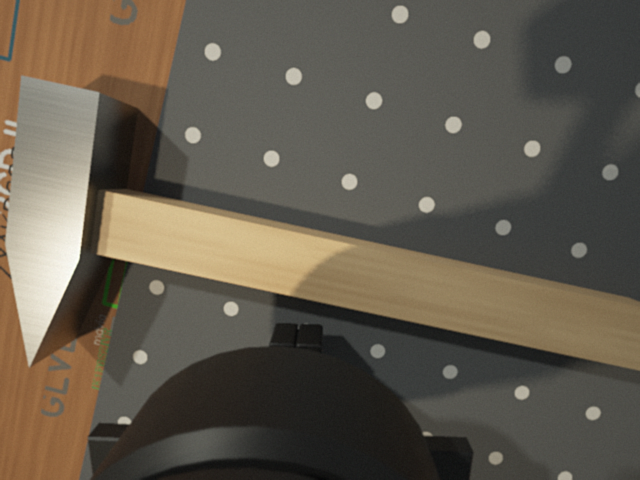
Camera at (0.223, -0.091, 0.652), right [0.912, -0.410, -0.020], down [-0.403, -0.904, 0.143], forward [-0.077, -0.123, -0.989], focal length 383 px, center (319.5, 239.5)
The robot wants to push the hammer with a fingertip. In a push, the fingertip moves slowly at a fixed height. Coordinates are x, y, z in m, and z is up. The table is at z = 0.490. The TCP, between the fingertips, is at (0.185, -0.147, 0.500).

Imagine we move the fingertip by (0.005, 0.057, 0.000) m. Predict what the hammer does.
It slides, and turns counterclockwise by about 30° (seen from above).

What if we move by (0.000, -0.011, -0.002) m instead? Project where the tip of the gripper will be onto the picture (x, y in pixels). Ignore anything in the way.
(309, 366)
